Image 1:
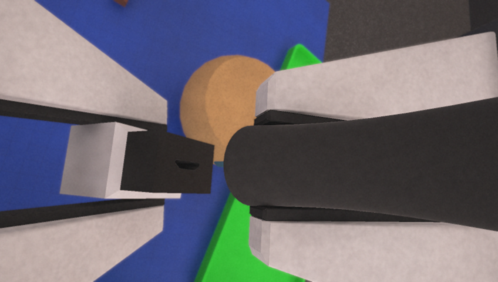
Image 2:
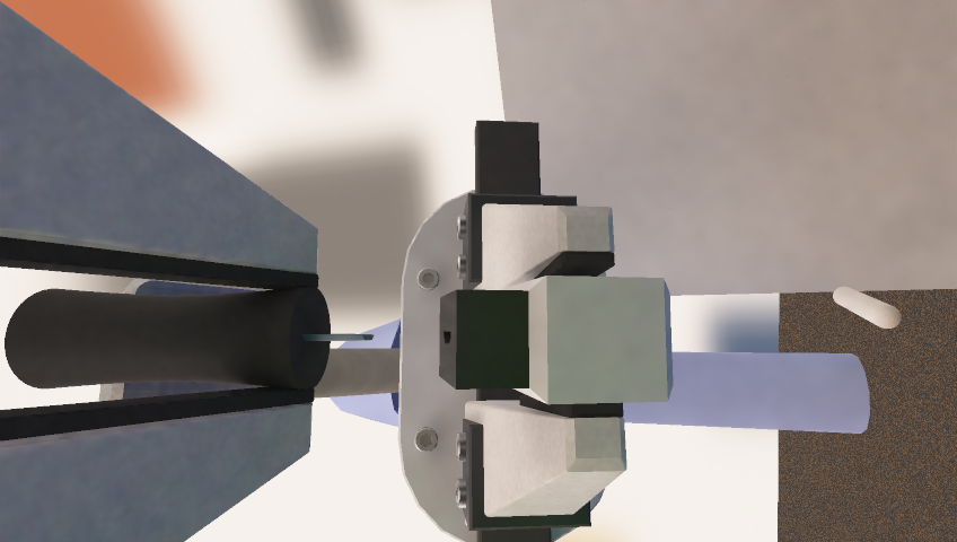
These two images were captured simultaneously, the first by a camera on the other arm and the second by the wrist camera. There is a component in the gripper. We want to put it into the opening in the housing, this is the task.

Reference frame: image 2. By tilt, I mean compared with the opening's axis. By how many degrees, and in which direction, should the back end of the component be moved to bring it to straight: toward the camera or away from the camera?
15°, toward the camera
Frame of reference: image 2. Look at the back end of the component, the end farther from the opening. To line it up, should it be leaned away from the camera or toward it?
Toward it
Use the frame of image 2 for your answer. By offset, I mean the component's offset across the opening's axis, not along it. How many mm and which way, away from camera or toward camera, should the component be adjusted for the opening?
1 mm toward the camera.
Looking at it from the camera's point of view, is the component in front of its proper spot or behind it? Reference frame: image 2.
behind
